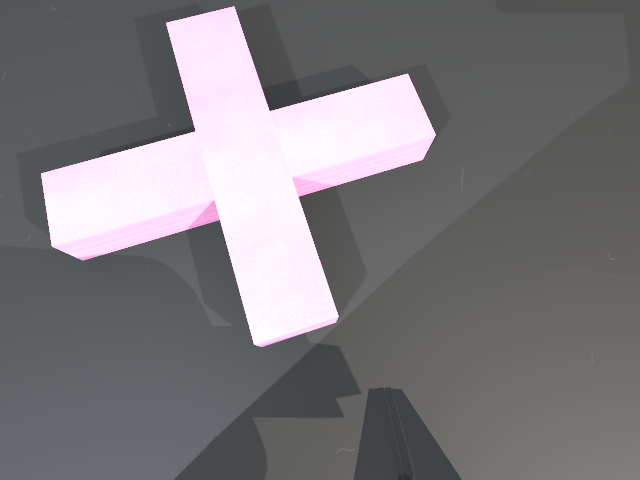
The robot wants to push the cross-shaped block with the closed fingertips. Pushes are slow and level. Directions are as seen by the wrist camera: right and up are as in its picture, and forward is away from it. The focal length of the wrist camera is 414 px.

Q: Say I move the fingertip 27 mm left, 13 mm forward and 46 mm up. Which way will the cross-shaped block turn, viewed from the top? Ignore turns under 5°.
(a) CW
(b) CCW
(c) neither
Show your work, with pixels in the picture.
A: The push goes from (383, 402) to (300, 259).
In the picture, it goes mostly up.
The center of mass is at (247, 166). Projected to the push's height, it's at (245, 161).
The push's line passes through the center of mass.
Pushing up, through the center of mass, slides it with almost no turn.
Answer: c
